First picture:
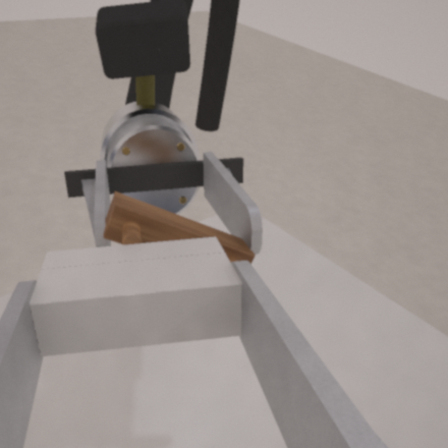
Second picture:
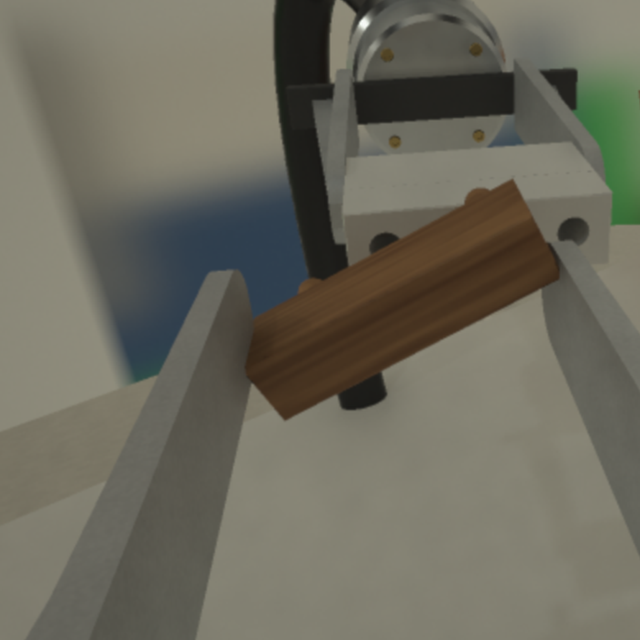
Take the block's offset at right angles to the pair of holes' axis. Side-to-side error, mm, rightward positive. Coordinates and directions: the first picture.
19.5 mm
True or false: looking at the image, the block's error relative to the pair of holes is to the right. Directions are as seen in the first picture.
True
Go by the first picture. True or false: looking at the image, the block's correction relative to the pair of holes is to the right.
False
